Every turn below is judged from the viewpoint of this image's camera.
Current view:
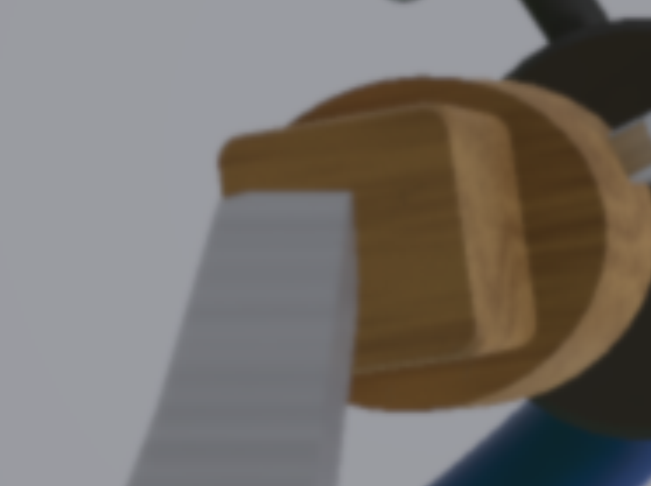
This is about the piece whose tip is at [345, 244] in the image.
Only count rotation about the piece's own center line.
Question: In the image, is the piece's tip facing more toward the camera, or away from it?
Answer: toward
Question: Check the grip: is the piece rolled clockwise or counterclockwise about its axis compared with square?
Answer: clockwise
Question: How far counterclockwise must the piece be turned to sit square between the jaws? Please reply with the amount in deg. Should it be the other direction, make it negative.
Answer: +17
